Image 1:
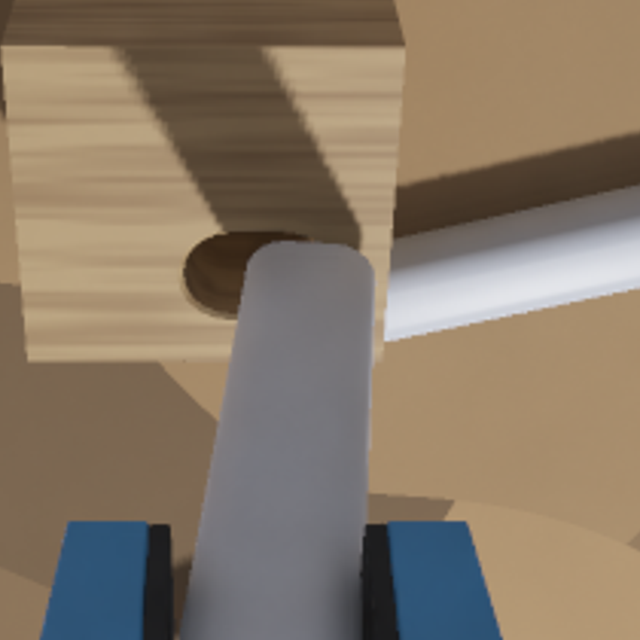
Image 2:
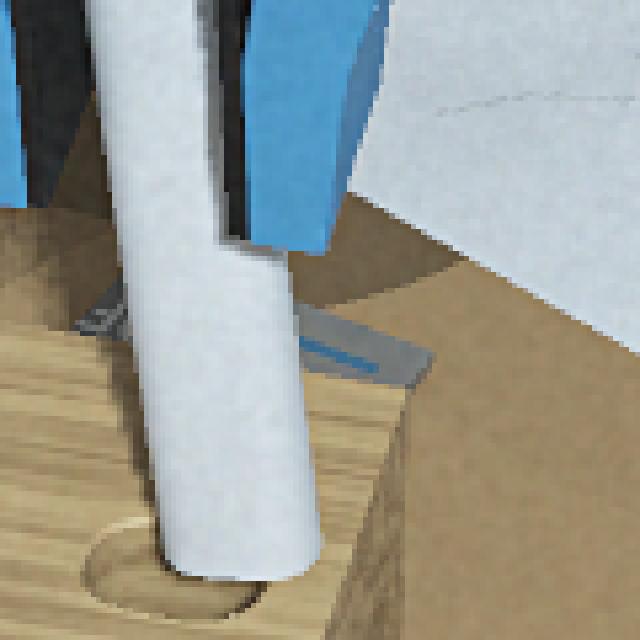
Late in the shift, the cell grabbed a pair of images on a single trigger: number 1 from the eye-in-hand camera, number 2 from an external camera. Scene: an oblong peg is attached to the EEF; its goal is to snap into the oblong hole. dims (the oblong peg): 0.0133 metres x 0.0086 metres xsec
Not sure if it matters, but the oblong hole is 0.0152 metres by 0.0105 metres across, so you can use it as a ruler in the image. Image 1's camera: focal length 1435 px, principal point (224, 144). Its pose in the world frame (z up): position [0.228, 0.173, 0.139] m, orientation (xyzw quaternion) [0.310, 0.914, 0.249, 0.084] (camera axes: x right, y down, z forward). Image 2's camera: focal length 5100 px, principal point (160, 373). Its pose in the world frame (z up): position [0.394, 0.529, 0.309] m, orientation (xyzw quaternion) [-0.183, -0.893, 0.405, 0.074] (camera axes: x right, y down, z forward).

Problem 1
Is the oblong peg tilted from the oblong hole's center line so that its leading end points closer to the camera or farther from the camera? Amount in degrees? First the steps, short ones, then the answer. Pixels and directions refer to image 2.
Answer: If it were straight, the oblong peg would be seen about 47° from end-on
It's seen about 51° from end-on
Its tail end leans 51 - 47 = 4° farther from the camera, so its leading end points closer to the camera
=> 4° closer

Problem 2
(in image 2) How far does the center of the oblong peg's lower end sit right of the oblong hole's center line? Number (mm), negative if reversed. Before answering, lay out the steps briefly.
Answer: Leading end at (242, 546), oblong hole at (173, 569)
Gap along the axis ≈ 2.5 mm
Pushed straight in, it lands at (243, 567)
Its miss has a component of 69.3 px right
Scale that way ≈ 12.06 px/mm
Offset = 69.3 / 12.06 = 5.7 mm
=> 5.7

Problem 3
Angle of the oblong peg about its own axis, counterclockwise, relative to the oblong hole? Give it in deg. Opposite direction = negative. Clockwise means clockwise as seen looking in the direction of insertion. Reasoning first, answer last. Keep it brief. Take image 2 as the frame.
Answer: Across its leading end, its midline runs from (166, 540) to (319, 552)
Matched to the oblong hole, that would run from (166, 539) to (319, 552)
So it's rolled about 0°
=> 0

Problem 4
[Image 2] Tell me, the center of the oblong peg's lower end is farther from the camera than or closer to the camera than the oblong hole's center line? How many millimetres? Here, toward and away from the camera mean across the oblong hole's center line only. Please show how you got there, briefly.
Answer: Image 2: leading end at (242, 546), oblong hole at (173, 569)
Image 1: leading end at (310, 278), oblong hole at (255, 276)
Let g be the gap along the axis, d the offset away from image 2's camera, and s the offset to the right in image 2
s ≈ 5.7 mm
In image 2 it looks 1.8 mm out along the axis: 0.72 g + 0.69 d - 0.01 s = 1.8
In image 1 it looks 0.4 mm out along the axis: 0.58 g - 0.79 d - 0.18 s = 0.4
Solving: g = 2.5 mm, d = 0.1 mm
=> 0.1 mm farther

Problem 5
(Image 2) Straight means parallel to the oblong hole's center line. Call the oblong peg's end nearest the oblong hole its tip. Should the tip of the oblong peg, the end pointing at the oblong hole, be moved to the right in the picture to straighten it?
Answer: No
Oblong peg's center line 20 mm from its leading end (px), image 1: (297, 399)
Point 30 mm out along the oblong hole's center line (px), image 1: (262, 479)
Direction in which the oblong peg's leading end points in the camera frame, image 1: [0.11, -0.46, 0.88]
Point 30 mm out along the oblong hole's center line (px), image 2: (168, 294)
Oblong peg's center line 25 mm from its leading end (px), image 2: (210, 304)
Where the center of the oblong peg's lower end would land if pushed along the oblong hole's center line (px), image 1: (309, 264)

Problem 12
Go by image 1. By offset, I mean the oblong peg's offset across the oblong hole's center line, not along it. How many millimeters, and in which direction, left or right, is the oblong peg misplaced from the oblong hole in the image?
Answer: 5.6 mm, right

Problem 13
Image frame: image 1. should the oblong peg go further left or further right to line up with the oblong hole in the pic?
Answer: further left

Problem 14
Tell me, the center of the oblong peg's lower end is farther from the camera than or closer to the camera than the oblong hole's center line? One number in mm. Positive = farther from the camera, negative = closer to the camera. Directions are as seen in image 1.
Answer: -1.1

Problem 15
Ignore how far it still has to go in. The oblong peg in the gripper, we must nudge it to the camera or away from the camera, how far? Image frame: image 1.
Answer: Away from the camera, 1.1 mm.
